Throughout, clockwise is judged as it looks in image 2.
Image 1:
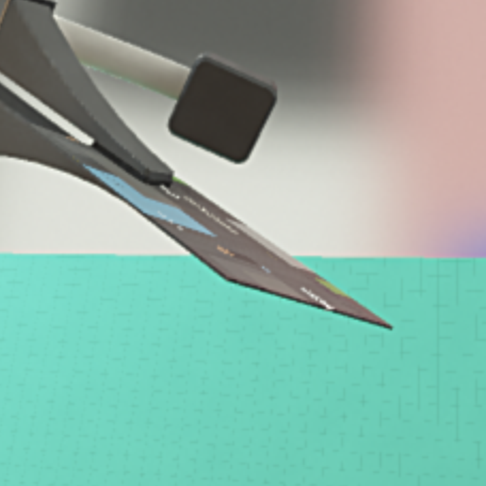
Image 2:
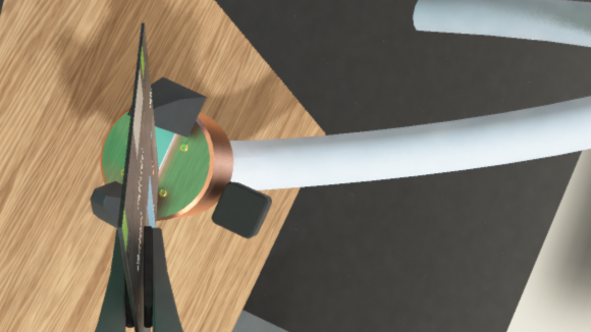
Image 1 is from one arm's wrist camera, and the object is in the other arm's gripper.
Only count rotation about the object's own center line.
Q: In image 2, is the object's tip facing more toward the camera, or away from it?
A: Away
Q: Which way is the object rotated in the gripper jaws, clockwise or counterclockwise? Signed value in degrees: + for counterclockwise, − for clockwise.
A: 5.6
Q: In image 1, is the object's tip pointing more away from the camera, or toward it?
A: Toward
